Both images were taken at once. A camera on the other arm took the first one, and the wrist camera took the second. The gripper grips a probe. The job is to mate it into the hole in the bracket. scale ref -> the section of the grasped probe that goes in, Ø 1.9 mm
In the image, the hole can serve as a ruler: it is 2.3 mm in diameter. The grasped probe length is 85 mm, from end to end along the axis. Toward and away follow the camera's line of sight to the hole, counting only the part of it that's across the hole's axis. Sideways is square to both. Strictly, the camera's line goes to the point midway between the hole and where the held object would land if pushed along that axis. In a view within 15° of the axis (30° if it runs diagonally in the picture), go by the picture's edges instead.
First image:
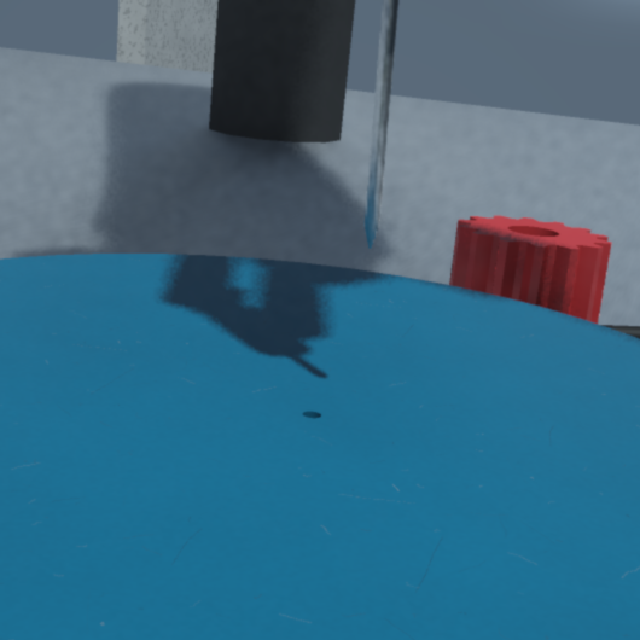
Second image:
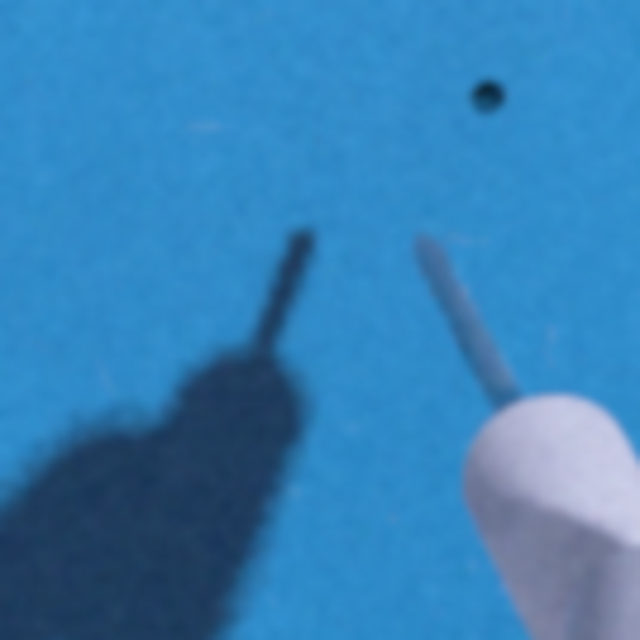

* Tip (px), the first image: [369, 248]
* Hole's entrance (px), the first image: [311, 414]
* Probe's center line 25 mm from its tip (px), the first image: [387, 41]
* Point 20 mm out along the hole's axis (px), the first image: [327, 256]
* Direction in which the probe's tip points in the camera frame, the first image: [-0.07, 0.96, 0.27]
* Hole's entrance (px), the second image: [487, 97]
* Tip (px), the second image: [417, 233]
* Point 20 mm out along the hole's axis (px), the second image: [561, 212]
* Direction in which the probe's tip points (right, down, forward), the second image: [-0.27, -0.54, 0.80]
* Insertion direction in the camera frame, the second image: [-0.27, -0.52, 0.81]
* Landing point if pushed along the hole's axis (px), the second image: [352, 115]
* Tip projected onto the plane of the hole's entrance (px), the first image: [353, 398]

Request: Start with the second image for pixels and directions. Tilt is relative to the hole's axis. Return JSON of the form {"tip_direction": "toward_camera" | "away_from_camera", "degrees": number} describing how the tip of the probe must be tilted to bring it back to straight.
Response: {"tip_direction": "away_from_camera", "degrees": 2}

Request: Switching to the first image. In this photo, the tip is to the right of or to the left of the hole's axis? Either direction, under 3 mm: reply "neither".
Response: Right

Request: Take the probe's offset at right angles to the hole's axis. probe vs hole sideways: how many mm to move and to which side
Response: 5.0 mm, left

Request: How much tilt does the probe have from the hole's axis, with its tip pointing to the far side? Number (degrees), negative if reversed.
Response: -1

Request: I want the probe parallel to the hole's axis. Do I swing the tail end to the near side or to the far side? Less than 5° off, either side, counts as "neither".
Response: neither
